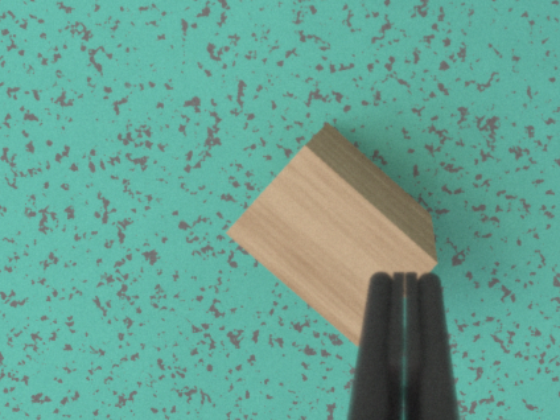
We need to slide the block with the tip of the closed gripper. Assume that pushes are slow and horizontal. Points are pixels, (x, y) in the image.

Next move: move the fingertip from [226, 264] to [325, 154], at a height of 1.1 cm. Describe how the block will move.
It slides, and turns clockwise by about 60° (seen from above).
